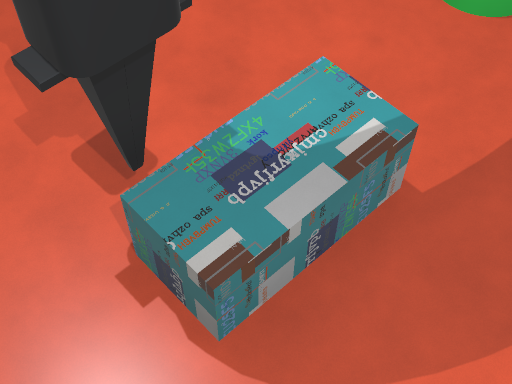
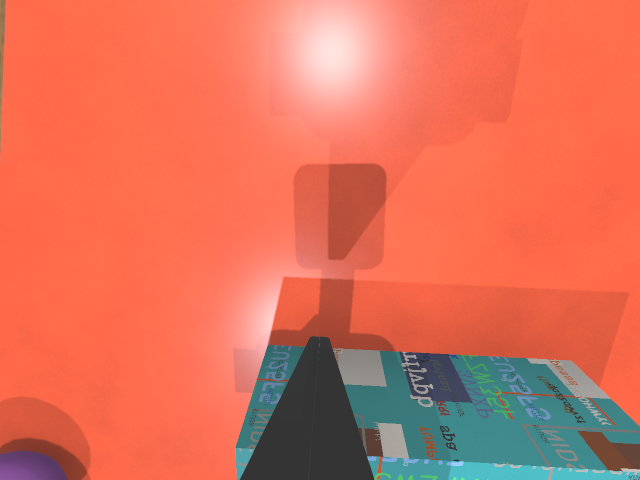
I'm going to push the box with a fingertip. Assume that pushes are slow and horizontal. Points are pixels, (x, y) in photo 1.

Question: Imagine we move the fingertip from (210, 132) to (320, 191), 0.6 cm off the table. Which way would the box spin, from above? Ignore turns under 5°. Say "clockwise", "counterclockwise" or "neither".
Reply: clockwise
